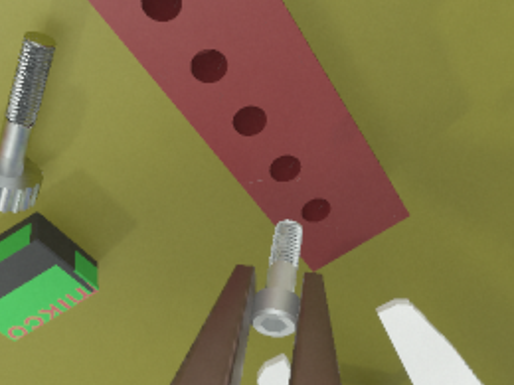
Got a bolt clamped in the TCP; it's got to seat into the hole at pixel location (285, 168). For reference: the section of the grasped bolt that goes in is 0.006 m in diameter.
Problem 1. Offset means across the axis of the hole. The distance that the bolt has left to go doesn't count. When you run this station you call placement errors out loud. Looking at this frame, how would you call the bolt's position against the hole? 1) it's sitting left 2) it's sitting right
1
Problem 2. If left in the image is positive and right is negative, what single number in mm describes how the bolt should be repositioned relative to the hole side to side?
-4 mm
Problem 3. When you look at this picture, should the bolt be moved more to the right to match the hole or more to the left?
right
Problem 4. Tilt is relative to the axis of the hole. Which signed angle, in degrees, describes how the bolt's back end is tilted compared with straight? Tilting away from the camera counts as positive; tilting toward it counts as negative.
+5°
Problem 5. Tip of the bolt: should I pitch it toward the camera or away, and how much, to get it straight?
Away, 5°
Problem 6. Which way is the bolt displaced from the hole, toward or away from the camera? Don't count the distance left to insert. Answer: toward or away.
away
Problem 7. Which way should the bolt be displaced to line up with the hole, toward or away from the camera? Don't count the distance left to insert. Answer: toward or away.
toward
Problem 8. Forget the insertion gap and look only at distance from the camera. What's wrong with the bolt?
Too far from the camera.
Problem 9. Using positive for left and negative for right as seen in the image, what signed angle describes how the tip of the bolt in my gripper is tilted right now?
-22°
